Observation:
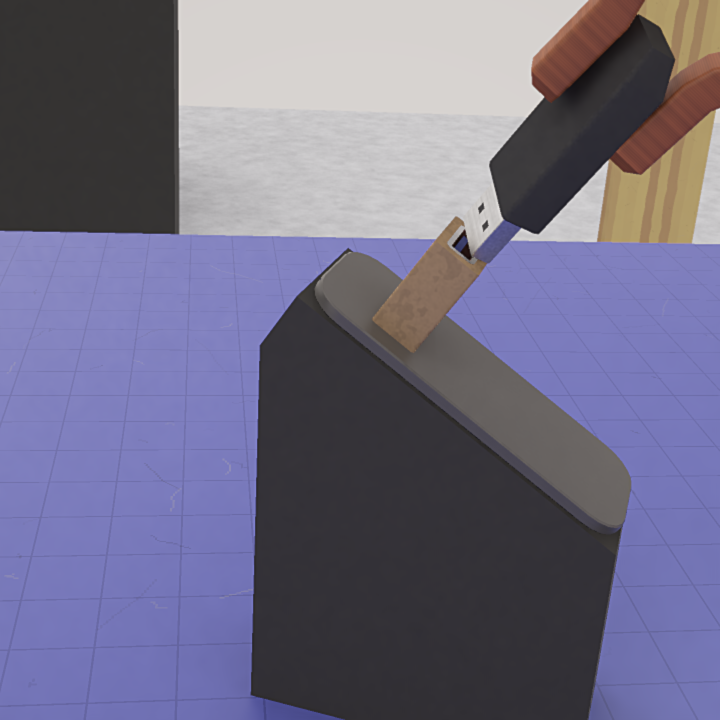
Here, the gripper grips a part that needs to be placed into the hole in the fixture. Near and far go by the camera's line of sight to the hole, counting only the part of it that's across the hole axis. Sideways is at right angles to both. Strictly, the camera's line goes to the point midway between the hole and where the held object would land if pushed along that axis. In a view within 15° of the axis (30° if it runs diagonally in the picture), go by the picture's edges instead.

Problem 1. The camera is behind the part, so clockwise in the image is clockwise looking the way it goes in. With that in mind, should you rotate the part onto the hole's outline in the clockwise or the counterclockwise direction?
Rotate it in the clockwise direction.

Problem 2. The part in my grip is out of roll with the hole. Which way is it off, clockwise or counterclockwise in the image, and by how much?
Counterclockwise, by 31°.

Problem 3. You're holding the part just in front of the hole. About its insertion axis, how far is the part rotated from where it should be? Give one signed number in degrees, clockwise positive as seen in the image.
-31°

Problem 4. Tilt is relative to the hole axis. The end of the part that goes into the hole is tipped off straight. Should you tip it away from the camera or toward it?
toward

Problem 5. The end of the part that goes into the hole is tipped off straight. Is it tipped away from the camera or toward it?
away

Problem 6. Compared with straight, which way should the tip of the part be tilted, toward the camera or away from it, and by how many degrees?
Toward the camera, 8°

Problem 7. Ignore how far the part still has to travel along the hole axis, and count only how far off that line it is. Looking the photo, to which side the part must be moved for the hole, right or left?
Left

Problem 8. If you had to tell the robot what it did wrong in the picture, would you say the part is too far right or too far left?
I'd say it's too far right.

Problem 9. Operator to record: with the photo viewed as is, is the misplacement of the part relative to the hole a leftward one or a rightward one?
Rightward

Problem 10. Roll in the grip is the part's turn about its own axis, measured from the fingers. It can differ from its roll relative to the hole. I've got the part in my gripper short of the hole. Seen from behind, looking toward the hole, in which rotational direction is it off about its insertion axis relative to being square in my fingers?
Counter-clockwise
